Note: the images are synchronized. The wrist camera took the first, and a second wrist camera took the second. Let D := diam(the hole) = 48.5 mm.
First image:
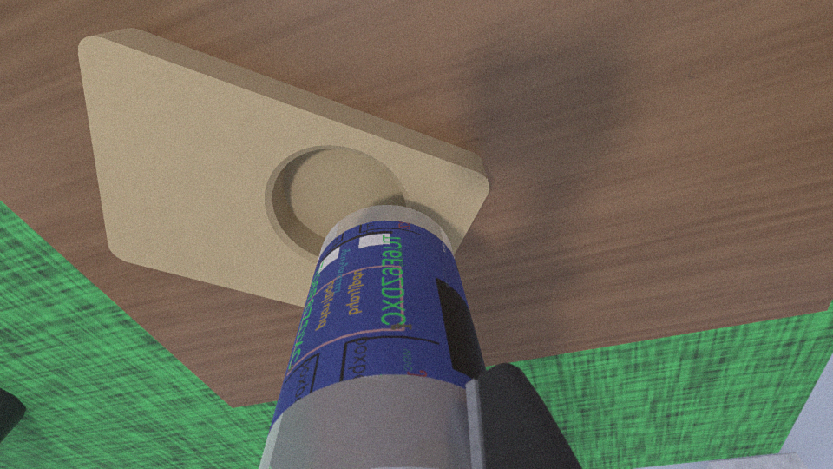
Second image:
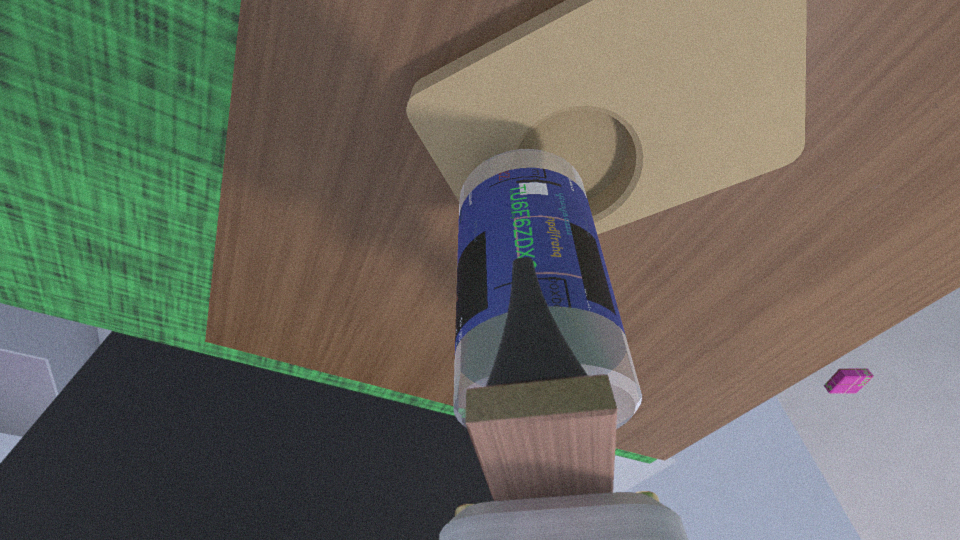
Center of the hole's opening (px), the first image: x=339, y=214
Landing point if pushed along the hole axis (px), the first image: x=390, y=241
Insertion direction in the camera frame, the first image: [0.02, -0.59, 0.81]
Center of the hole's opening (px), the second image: x=573, y=173
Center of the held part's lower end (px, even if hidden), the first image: x=387, y=261

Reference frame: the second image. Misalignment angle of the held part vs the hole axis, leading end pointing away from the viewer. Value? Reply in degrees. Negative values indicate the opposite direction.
-7.3
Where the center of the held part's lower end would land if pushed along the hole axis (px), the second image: x=518, y=184
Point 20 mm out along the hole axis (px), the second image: x=583, y=201
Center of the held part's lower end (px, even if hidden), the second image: x=521, y=199
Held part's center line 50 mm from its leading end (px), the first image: x=387, y=381
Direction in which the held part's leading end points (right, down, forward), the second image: [-0.01, -0.75, 0.66]
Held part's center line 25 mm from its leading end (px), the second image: x=526, y=247
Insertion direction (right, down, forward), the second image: [0.00, -0.66, 0.75]
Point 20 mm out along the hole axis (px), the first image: x=327, y=249

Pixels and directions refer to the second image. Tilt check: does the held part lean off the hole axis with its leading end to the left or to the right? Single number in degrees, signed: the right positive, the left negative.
1.6

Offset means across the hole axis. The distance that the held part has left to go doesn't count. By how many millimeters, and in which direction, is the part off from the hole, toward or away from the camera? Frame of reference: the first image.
7.1 mm away from the camera

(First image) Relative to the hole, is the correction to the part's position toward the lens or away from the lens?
Toward the lens
